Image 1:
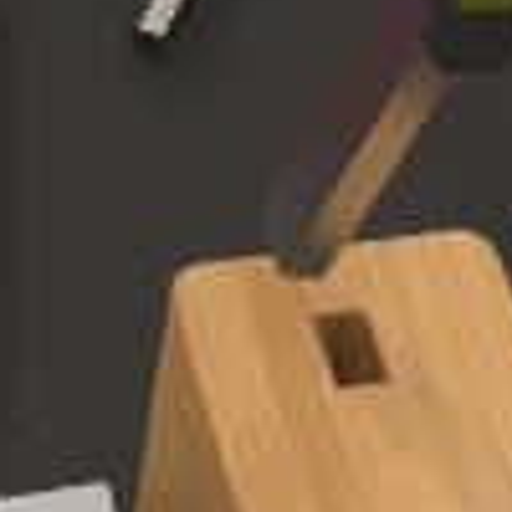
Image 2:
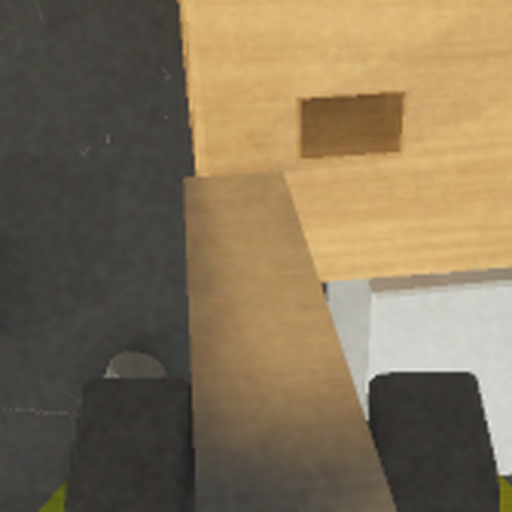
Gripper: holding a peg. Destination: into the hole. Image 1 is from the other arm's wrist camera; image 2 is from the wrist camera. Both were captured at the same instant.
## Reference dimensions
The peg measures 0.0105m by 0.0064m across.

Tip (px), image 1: (290, 247)
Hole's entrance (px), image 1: (350, 346)
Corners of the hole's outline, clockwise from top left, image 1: (312, 315), (362, 308), (390, 379), (338, 386)
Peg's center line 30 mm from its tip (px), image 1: (384, 93)
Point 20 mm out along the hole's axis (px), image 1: (375, 251)
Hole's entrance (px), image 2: (351, 128)
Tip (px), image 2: (235, 204)
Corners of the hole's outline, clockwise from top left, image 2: (299, 100), (405, 93), (400, 154), (299, 161)
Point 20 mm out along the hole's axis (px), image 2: (384, 237)
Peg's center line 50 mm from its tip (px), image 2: (275, 431)
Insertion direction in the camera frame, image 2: [-0.12, -0.73, 0.67]
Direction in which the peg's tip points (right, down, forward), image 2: [-0.10, -0.51, 0.85]
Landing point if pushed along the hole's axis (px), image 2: (231, 178)
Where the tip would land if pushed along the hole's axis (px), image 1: (284, 270)

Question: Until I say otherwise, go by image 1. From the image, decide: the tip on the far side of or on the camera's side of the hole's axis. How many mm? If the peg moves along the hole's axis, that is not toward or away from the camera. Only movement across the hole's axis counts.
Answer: Far side, 9 mm

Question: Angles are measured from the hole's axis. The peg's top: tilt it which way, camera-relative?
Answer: Toward the camera.

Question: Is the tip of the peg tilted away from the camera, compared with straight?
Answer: No

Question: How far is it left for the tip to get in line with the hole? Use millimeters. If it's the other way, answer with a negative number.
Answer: -11

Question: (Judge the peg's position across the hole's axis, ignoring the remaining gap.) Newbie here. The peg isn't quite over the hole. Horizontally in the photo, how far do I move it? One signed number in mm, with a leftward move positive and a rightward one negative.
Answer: -11 mm

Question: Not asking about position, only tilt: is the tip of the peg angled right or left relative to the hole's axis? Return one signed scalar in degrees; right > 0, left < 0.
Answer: -14.1

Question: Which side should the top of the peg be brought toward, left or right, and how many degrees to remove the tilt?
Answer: Left, 14.1°

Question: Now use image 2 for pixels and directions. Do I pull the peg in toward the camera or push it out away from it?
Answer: Pull it in toward the camera, 3 mm.
